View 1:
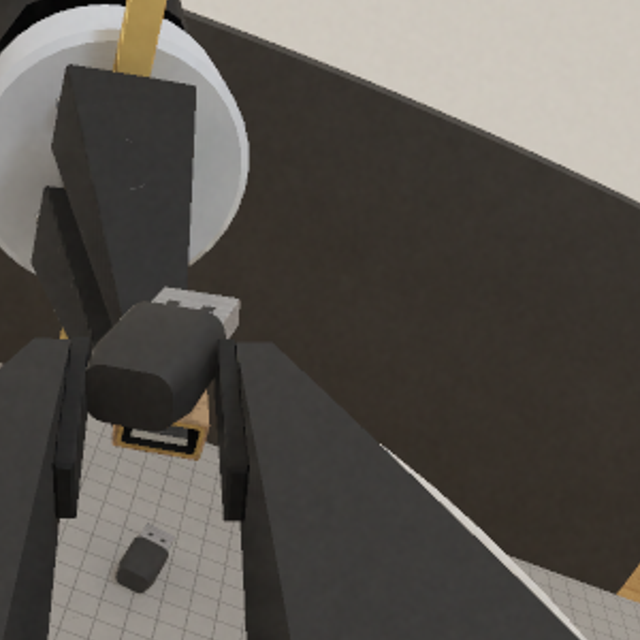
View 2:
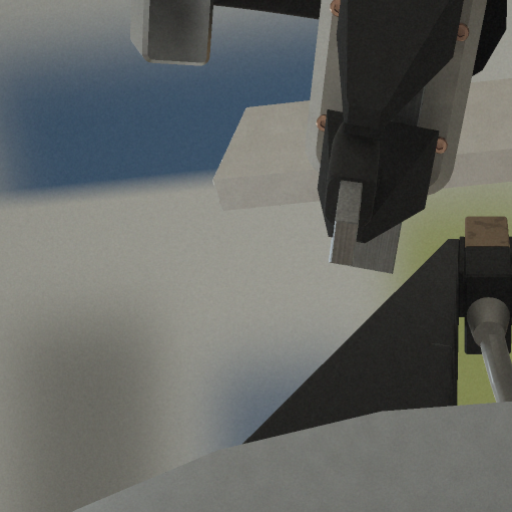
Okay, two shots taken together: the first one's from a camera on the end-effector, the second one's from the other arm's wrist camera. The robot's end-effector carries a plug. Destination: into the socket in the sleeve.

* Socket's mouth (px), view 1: (160, 436)
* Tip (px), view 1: (201, 305)
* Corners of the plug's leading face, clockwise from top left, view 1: (164, 286), (240, 298), (238, 325), (163, 313)
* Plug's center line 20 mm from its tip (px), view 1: (157, 360)
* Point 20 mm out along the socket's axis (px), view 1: (160, 510)
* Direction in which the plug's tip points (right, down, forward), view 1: [0.35, -0.39, 0.85]
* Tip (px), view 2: (343, 244)
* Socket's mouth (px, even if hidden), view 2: (485, 252)
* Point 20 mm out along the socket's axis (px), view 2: (483, 211)
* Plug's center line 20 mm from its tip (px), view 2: (352, 177)
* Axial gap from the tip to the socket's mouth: 5 mm
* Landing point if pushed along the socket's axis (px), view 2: (340, 254)
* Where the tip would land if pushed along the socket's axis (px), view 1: (200, 292)
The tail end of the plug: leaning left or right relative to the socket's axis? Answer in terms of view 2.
Left
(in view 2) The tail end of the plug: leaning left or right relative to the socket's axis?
Left
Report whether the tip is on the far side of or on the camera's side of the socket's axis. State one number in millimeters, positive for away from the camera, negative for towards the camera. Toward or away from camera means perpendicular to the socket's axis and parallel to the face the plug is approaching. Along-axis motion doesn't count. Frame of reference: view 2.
4
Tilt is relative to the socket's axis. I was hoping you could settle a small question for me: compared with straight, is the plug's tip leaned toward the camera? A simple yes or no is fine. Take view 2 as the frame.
No
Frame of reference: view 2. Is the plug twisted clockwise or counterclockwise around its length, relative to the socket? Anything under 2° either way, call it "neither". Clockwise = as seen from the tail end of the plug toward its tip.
Counterclockwise
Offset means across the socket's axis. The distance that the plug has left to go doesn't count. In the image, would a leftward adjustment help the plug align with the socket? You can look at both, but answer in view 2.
No
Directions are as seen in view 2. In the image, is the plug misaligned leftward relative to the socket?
Yes
